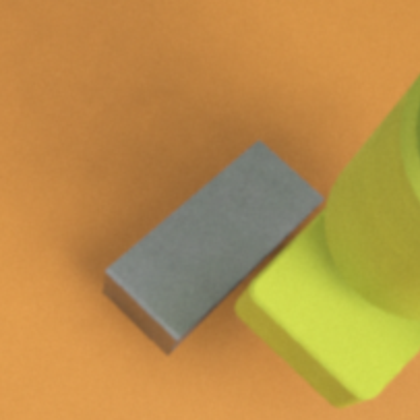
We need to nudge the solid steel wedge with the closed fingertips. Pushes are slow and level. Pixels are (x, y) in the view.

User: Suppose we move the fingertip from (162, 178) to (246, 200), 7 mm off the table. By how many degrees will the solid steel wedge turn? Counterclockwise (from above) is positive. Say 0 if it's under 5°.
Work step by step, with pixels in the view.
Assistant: In the view, it goes mostly right.
The center of mass is at (195, 260). Projected to the push's height, it's at (193, 264).
The push's line passes above the center of mass.
Pushing right, above the center of mass, turns it clockwise.
Answer: -24
